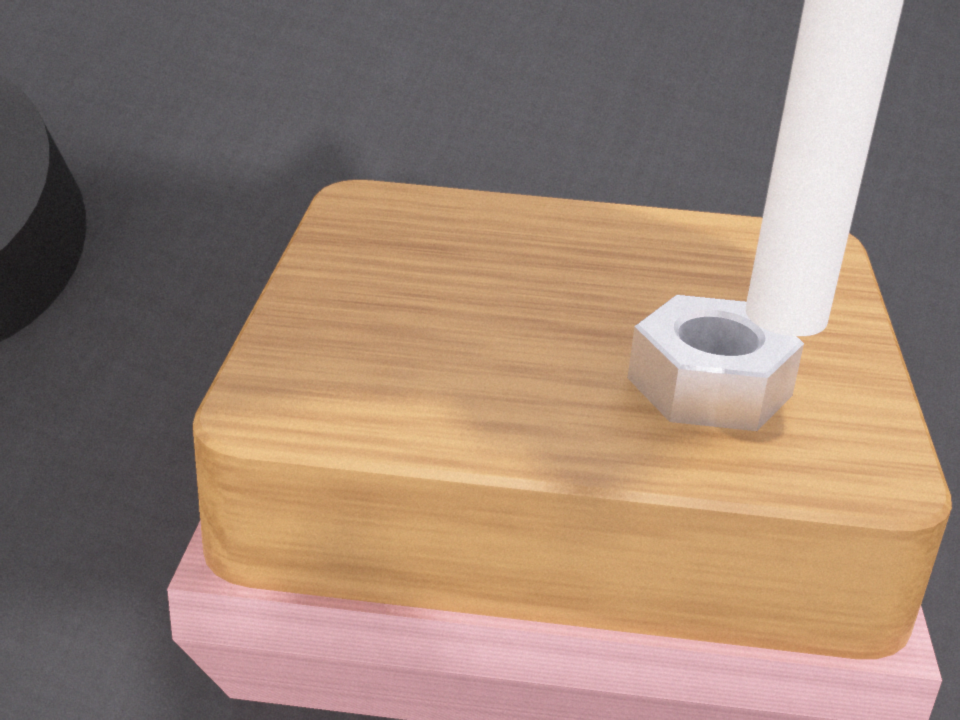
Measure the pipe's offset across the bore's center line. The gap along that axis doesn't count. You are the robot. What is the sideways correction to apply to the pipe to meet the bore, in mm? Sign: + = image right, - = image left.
-7.1 mm

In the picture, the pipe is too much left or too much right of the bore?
Too much right

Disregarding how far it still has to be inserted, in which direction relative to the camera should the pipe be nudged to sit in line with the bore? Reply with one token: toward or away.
away

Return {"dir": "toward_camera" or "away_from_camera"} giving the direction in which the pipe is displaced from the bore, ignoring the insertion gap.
{"dir": "toward_camera"}
